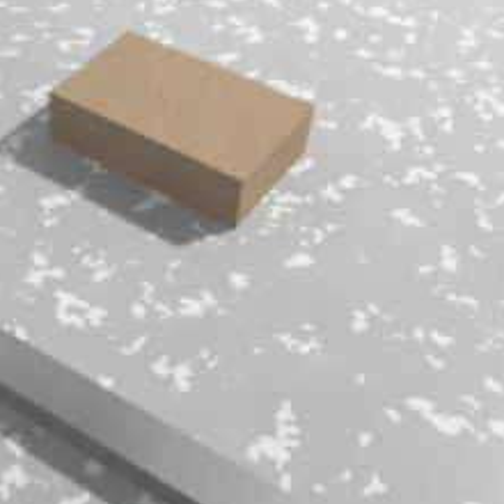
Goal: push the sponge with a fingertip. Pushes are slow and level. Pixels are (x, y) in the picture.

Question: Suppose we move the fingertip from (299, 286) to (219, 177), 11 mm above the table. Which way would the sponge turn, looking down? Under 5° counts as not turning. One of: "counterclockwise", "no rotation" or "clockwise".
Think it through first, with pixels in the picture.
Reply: In the picture, it goes mostly up.
The center of mass is at (177, 122).
The push's line passes through the center of mass.
Pushing up, through the center of mass, slides it with almost no turn.
Answer: no rotation
